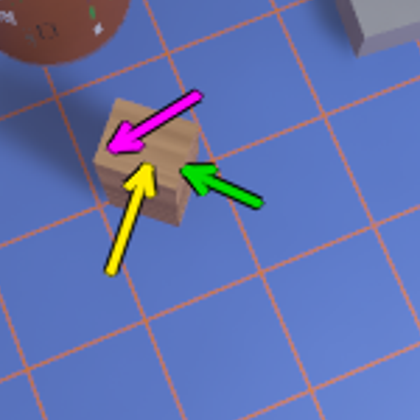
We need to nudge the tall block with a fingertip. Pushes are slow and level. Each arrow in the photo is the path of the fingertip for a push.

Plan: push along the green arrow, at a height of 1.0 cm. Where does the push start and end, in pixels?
From (257, 203) to (187, 170)

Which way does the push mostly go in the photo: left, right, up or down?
left

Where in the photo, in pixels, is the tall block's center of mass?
(150, 167)

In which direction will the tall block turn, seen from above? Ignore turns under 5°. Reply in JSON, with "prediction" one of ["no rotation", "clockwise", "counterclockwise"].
{"prediction": "counterclockwise"}
